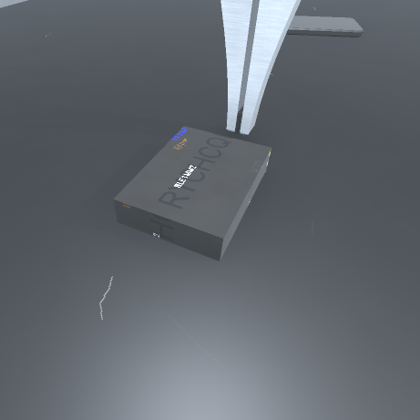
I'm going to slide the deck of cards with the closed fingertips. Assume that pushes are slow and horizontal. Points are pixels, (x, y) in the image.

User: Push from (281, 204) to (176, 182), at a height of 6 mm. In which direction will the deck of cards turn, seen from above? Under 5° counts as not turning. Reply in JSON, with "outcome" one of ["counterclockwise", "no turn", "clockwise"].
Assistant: {"outcome": "no turn"}
